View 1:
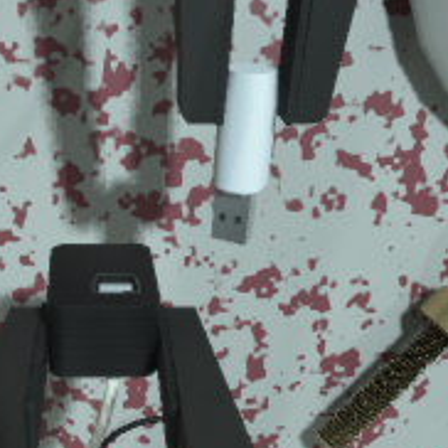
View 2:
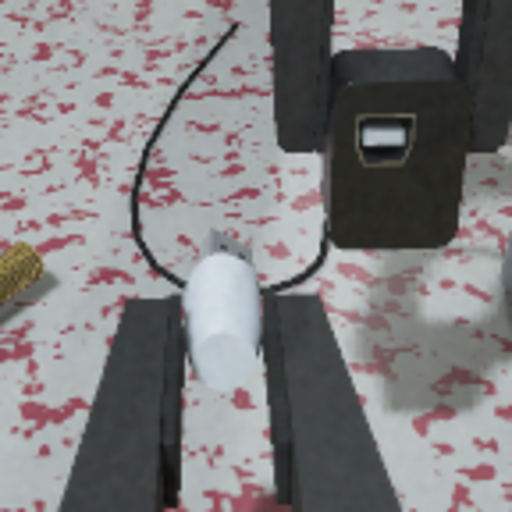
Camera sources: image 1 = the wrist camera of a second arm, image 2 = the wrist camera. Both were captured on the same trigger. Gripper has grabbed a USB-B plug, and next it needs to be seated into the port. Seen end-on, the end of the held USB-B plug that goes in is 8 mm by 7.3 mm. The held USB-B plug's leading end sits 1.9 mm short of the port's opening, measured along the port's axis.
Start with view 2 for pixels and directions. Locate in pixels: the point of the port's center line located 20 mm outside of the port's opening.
[403, 192]

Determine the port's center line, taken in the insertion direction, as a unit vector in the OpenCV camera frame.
[0.00, -0.56, 0.83]

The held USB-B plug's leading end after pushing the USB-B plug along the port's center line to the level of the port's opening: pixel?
[221, 249]

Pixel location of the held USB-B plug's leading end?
[221, 254]

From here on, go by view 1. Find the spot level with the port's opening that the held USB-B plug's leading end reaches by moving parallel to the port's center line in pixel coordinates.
[232, 243]

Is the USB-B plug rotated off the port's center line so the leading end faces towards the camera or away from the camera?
Away

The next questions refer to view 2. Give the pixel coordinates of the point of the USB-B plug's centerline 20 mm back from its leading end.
[222, 309]

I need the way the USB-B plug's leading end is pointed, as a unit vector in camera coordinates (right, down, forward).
[0.00, -0.52, 0.86]

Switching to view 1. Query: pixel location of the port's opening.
[115, 282]

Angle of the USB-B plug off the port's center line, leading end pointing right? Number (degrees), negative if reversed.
0

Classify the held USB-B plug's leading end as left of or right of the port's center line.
Right

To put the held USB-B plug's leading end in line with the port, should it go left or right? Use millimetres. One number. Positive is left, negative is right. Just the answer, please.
24.3

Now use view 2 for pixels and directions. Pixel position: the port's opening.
[384, 140]

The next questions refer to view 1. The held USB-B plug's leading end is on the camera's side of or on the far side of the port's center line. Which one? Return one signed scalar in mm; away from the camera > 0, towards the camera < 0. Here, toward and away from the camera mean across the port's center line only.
22.9

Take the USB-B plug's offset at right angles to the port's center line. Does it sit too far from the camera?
Yes.

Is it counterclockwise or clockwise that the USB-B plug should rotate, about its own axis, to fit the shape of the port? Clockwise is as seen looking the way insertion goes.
Counterclockwise

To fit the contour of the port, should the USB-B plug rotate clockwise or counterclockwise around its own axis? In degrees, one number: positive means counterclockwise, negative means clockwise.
31

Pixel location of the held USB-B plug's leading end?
[233, 236]

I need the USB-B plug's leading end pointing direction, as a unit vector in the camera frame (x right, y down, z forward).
[0.00, 0.83, 0.56]
